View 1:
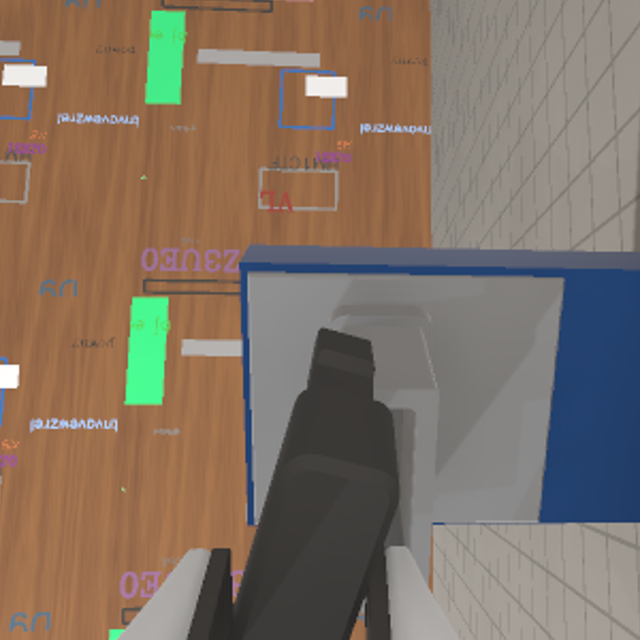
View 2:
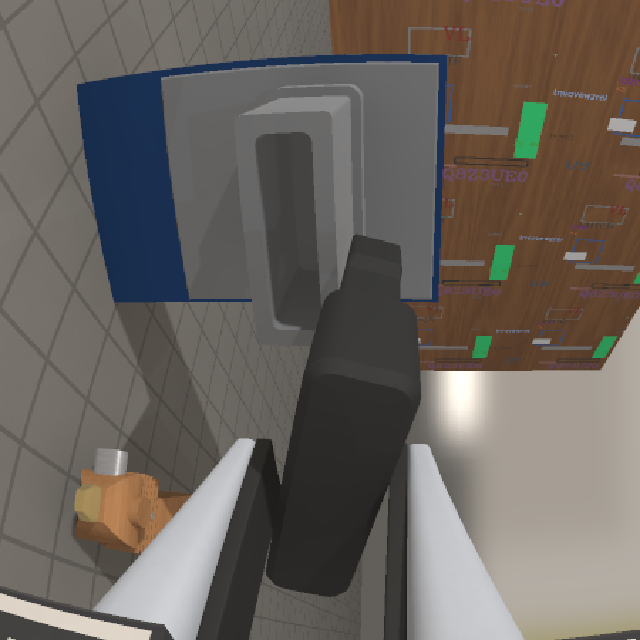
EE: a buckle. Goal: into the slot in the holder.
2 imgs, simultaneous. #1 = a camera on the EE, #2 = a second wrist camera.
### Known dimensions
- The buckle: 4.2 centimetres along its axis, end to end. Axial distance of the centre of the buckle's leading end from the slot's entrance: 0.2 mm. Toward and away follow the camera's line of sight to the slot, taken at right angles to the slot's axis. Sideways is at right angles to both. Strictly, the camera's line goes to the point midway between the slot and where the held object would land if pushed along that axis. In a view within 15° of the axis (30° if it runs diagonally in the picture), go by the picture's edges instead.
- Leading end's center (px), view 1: (318, 423)
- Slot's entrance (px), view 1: (384, 507)
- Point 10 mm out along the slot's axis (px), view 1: (387, 547)
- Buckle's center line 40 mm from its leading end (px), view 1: (295, 618)
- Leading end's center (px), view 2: (355, 318)
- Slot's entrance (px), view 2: (289, 237)
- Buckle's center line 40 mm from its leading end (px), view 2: (330, 493)
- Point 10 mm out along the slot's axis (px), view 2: (275, 261)
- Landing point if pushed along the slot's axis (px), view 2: (355, 317)
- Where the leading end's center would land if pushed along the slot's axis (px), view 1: (318, 422)

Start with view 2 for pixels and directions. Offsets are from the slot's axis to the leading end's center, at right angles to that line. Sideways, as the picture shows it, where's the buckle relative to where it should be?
Too far right

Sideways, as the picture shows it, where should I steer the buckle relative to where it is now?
Further left

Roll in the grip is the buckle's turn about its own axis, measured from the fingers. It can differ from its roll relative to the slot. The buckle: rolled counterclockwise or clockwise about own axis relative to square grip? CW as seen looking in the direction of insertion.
Clockwise

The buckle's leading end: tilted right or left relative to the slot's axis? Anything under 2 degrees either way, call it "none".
none

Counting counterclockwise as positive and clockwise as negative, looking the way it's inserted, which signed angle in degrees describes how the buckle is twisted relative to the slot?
-16°

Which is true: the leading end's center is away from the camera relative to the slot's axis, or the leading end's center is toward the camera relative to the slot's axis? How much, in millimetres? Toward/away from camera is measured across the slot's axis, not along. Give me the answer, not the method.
Away, 10.0 mm

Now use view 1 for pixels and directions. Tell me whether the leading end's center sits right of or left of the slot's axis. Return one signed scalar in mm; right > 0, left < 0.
-10.1

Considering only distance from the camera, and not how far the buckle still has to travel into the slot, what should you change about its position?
Move it farther from the camera

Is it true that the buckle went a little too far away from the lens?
No
